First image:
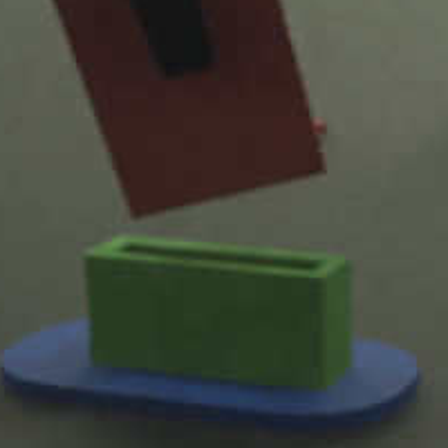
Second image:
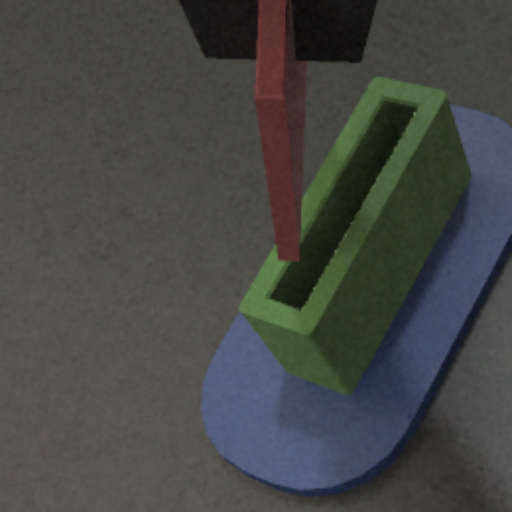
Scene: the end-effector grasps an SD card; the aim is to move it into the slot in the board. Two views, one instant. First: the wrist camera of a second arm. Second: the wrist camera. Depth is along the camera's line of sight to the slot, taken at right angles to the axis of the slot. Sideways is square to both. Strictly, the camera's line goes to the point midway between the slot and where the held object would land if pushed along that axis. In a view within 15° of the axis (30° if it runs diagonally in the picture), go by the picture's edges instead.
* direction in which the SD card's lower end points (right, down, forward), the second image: [-0.01, 0.16, 0.99]
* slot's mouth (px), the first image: [217, 255]
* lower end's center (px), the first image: [230, 192]
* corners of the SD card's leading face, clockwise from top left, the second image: [287, 37], [307, 38], [299, 262], [278, 261]
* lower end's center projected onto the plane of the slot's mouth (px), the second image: [316, 190]
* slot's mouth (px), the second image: [343, 199]
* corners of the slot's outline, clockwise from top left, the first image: [111, 250], [128, 242], [324, 260], [311, 270]
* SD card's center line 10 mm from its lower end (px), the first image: [208, 122]
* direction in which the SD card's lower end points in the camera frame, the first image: [0.18, 0.80, 0.57]
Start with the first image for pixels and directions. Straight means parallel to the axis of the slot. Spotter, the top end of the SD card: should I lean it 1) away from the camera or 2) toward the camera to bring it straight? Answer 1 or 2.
1
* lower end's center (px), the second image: [293, 147]
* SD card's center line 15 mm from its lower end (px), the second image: [287, 68]
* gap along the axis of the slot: 7.0 mm
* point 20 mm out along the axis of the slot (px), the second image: [275, 63]
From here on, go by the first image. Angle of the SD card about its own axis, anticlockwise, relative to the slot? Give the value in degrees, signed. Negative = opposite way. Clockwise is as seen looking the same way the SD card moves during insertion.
26
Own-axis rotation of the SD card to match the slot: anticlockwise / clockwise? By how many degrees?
26° clockwise
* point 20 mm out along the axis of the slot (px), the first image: [211, 90]
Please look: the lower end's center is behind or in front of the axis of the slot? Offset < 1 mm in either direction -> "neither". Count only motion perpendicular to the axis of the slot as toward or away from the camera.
behind
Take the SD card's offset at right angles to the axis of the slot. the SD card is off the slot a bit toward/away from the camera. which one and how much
away, 3.2 mm
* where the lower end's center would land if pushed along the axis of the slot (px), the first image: [231, 248]
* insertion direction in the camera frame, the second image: [0.31, 0.38, 0.87]
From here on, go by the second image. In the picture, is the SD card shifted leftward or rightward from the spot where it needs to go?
It's shifted leftward.
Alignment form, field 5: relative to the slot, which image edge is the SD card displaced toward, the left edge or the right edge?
Left edge
